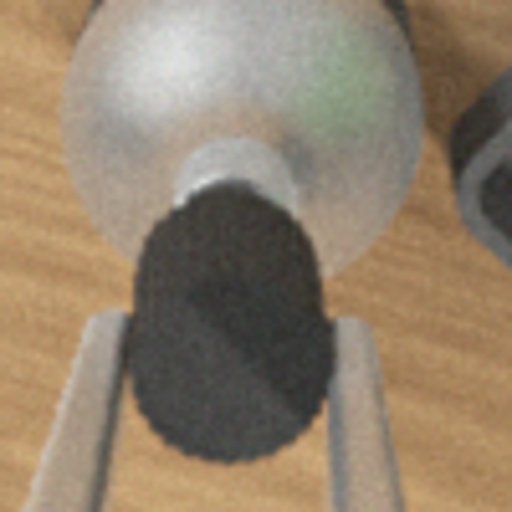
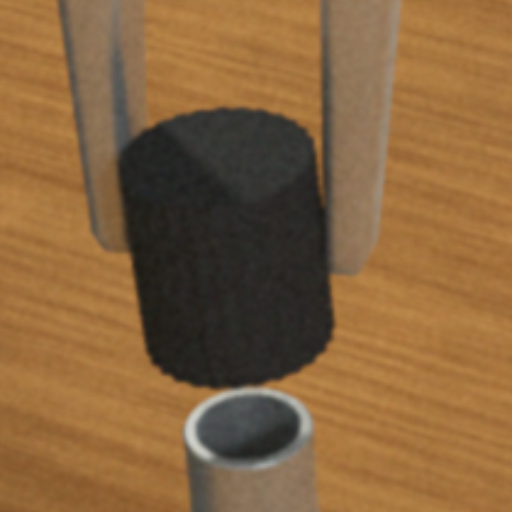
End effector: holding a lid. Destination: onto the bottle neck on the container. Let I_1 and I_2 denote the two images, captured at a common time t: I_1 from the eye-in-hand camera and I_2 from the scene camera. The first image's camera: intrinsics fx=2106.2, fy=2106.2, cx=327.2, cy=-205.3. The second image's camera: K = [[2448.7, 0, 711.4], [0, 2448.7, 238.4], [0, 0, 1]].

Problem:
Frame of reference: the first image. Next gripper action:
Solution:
Swing the lid's back end 3.2° left, pivoting on its leading end. Then guide it straight on.
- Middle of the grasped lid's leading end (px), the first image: (227, 277)
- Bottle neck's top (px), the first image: (231, 233)
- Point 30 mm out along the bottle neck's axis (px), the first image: (218, 374)
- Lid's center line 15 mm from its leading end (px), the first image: (230, 352)
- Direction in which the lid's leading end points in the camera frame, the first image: [-0.06, -0.19, 0.98]
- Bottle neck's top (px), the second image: (248, 426)
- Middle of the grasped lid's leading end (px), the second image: (240, 334)
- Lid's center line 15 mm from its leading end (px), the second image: (221, 190)
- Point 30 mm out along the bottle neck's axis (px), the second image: (226, 148)
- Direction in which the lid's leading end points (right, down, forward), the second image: [0.01, 0.84, 0.55]
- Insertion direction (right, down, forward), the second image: [-0.05, 0.82, 0.57]
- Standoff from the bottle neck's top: 10.6 mm
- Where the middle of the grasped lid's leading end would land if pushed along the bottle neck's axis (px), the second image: (247, 427)
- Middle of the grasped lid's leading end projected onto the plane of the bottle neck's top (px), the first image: (231, 232)
